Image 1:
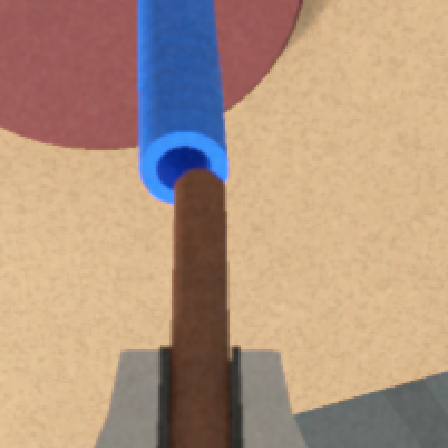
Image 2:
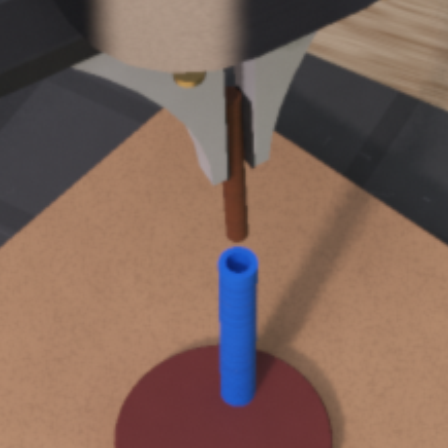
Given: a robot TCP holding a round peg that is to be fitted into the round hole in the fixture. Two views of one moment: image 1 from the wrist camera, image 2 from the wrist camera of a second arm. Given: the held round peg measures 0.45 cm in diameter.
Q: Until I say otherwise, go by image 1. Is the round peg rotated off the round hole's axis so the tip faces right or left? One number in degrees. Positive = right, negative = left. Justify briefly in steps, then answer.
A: Tip at x=200, y=187
30 mm back along its center line: x=200, y=421
If it were straight, that would be at x=214, y=425
The difference has a component of 14.0 px left
At about 13.79 px/mm, that's 14.0 / 13.79 = 1.0 mm
Its back end leans asin(1.0 / 30) = 2° that way, so its tip points right
Answer: 2
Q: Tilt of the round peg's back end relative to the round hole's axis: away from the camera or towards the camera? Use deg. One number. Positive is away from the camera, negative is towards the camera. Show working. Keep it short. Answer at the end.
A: If it were straight, the round peg would be seen about 35° from end-on
It's seen about 34° from end-on
Its back end leans 35 - 34 = 1° towards the camera, so its tip points away from the camera
Answer: -1
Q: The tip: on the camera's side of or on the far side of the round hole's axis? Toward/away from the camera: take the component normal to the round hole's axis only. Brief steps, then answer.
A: Image 1: tip at x=200, y=187, round hole at x=184, y=169
Image 2: tip at x=237, y=234, round hole at x=238, y=262
Let g be the gap along the axis, d the offset away from image 1's camera, and s the offset to the right in image 1
s ≈ 1.3 mm
In image 1 it looks 1.7 mm out along the axis: 0.57 g + 0.83 d - 0.01 s = 1.7
In image 2 it looks 5.7 mm out along the axis: 0.56 g - 0.7 d + 0.44 s = 5.7
Solving: g = 6.3 mm, d = -2.3 mm
Answer: Camera's side
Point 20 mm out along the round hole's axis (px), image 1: x=190, y=309
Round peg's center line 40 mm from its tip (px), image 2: x=229, y=107
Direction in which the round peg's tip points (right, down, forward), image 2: [0.06, 0.56, 0.82]
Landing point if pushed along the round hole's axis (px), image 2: x=237, y=252
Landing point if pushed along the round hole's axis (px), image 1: x=197, y=147
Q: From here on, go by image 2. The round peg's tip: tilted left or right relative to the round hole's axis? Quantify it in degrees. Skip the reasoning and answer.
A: Right, 2°
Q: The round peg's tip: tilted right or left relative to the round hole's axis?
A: Right
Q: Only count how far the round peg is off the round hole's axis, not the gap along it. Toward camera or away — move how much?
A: 2.6 mm toward the camera.
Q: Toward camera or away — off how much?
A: 2.6 mm away from the camera.
